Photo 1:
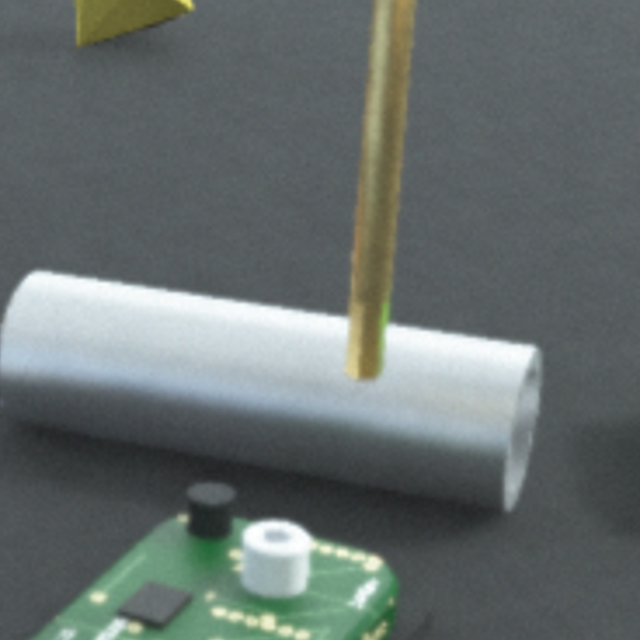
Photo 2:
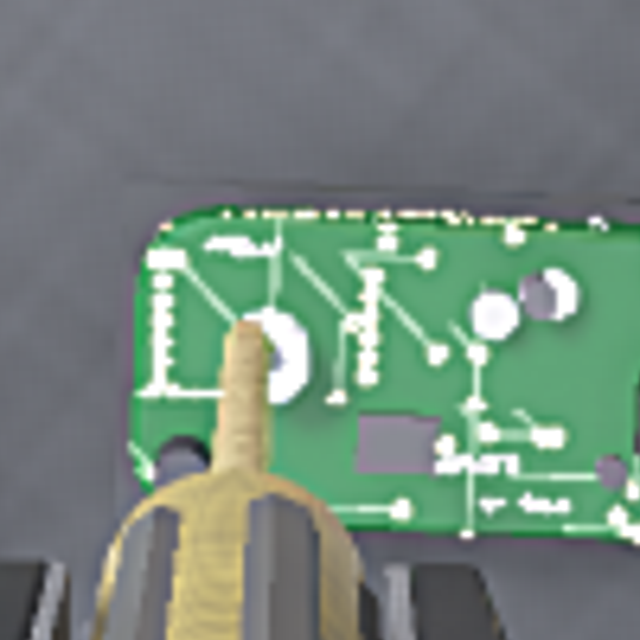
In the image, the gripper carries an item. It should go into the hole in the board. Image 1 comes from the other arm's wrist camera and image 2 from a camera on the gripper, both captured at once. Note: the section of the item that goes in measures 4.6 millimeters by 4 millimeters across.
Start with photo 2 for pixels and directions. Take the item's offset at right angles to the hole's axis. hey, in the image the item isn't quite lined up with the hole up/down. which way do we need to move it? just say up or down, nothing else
down
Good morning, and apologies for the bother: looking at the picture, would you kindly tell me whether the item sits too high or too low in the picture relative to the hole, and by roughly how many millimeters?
Too high, by 9.2 mm
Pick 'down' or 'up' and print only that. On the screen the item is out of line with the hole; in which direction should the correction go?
down
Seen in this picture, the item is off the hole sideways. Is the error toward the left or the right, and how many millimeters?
Toward the left, 1.5 mm
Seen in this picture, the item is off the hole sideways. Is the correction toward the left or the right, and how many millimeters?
Toward the right, 1.5 mm
